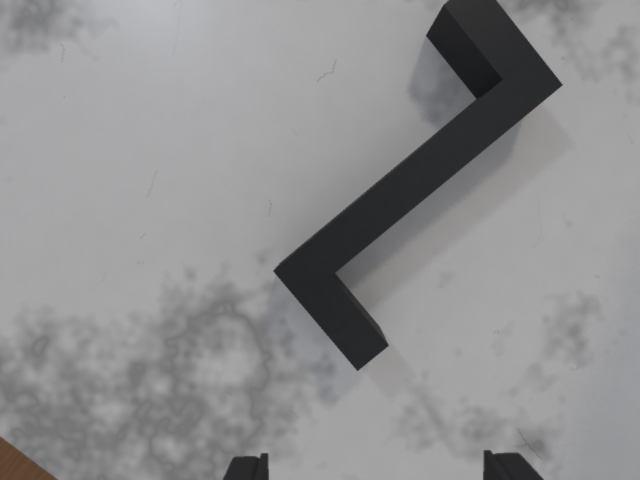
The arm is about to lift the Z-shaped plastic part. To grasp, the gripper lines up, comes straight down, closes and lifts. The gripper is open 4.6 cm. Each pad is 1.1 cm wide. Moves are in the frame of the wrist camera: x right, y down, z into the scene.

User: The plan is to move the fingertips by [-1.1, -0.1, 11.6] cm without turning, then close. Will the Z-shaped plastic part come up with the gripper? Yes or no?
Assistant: No

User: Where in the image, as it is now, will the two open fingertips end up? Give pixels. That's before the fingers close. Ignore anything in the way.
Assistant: [273, 343] and [369, 341]

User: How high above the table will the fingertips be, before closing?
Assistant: 0.7 cm

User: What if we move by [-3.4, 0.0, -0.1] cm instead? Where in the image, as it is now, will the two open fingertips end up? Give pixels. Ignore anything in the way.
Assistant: [108, 477] and [322, 474]

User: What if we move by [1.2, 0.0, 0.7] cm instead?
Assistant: [324, 459] and [522, 456]

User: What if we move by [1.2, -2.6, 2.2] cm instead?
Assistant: [325, 332] and [498, 329]

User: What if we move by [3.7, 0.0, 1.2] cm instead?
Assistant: [427, 450] and [617, 447]
